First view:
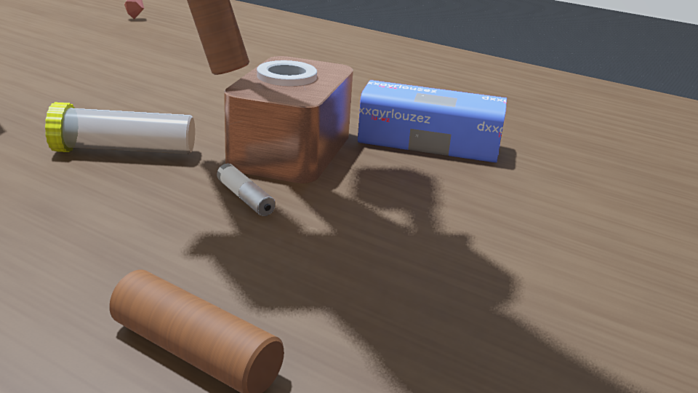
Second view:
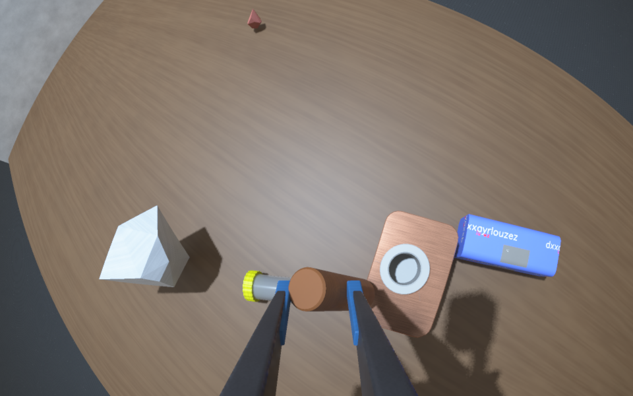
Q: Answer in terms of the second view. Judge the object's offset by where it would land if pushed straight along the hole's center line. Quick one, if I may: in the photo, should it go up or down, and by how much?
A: Up, 16 mm
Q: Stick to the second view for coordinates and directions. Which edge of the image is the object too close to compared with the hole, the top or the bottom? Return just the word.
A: bottom
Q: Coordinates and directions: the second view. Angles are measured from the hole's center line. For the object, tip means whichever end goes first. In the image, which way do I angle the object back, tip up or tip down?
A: Tip up
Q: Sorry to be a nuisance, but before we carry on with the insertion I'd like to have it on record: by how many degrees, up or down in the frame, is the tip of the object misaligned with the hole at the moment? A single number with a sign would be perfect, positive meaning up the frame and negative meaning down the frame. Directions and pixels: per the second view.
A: -8°
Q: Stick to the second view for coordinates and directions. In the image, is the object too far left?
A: Yes
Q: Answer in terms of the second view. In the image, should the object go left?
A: No
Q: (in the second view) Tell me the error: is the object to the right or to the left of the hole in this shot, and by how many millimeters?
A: To the left, 30 millimeters
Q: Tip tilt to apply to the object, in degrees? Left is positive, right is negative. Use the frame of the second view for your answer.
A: +19°
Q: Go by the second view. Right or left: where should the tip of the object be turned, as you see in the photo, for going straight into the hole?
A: left
